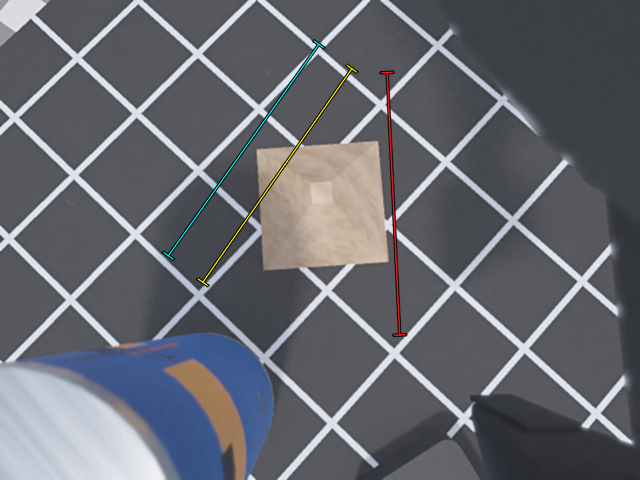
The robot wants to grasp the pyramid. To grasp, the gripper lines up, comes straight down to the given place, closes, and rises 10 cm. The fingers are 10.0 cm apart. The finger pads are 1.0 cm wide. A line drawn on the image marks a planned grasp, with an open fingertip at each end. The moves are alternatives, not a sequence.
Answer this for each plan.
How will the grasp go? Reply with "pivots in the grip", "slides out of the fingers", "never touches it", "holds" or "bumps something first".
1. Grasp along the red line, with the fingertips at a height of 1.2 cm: never touches it
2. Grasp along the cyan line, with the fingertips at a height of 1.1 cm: never touches it
